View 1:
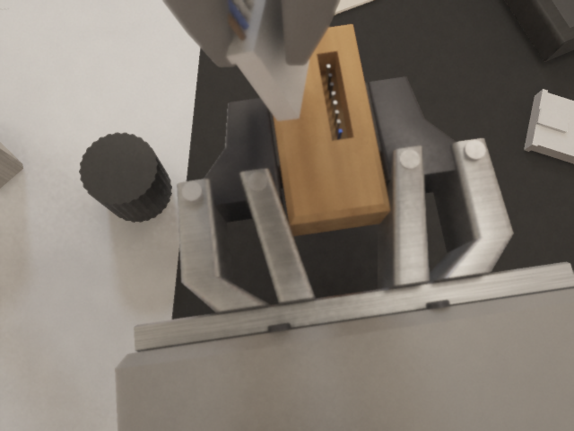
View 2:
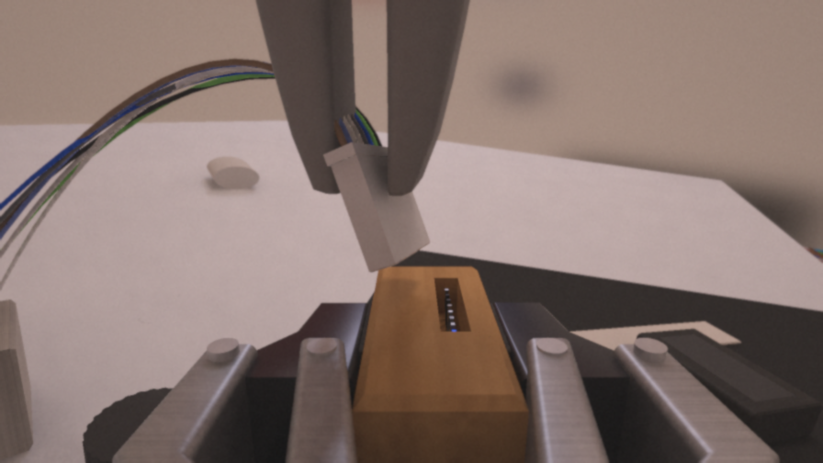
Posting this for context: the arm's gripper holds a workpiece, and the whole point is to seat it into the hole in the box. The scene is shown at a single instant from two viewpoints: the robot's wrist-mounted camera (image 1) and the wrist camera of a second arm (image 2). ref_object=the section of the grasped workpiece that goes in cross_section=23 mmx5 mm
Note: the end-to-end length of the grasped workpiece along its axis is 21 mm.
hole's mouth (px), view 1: [334, 94]
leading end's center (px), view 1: [296, 77]
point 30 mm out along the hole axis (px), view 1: [347, 11]
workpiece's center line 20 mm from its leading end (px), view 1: [255, 6]
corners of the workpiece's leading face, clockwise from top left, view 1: [294, 39], [314, 35], [299, 119], [278, 121]
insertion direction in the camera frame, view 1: [0.03, 0.23, 0.97]
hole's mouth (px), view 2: [450, 301]
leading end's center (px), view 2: [403, 256]
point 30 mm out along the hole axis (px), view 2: [454, 144]
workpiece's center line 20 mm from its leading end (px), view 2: [368, 157]
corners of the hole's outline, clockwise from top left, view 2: [434, 277], [457, 277], [471, 331], [440, 331]
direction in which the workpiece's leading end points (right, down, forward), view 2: [0.34, 0.94, 0.03]
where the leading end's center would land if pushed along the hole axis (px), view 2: [404, 299]
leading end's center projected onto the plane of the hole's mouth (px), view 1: [297, 96]

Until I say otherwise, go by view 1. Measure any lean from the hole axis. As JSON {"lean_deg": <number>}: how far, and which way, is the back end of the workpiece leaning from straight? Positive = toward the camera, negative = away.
{"lean_deg": -11}

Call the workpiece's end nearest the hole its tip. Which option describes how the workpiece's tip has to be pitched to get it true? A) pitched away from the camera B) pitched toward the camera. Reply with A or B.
A

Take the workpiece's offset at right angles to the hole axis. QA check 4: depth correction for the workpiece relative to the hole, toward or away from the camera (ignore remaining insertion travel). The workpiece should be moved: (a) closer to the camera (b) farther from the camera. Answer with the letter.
b

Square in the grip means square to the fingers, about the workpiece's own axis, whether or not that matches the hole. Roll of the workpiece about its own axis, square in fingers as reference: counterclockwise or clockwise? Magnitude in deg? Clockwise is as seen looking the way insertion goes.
clockwise, 9°

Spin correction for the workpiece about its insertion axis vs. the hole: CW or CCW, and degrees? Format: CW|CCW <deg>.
CCW 15

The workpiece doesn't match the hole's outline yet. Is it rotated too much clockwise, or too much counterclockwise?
It's rotated too much clockwise.

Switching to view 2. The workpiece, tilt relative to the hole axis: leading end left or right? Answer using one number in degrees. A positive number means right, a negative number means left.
+20
